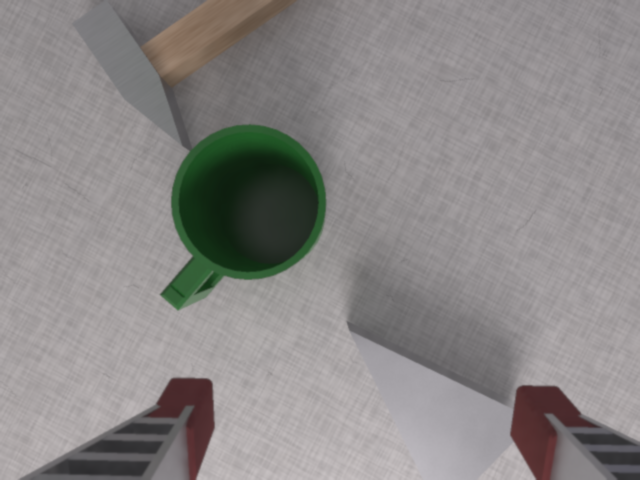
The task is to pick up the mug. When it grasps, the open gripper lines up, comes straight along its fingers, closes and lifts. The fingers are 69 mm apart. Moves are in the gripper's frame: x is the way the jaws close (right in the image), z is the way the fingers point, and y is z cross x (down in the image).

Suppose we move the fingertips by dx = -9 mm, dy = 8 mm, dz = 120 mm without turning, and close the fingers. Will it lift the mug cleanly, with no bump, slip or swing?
No

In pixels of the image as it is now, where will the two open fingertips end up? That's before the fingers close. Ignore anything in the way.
[254, 271] and [395, 274]
